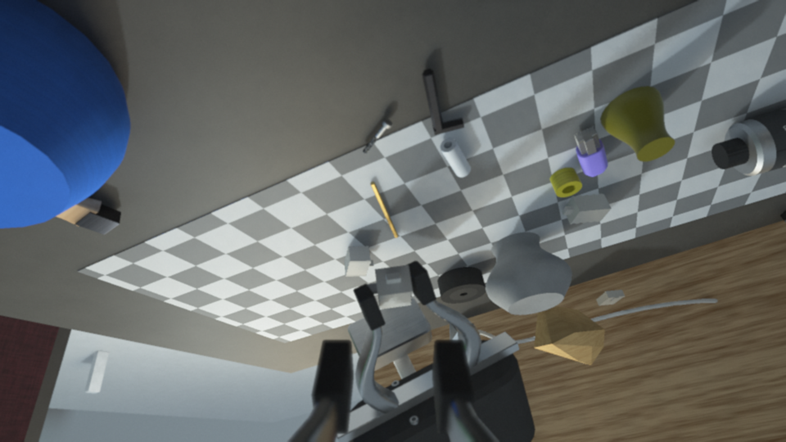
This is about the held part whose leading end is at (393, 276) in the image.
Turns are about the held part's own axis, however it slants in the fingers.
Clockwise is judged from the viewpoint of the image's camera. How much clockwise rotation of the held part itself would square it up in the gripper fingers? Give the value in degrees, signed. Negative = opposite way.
-18
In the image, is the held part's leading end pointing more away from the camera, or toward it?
Toward
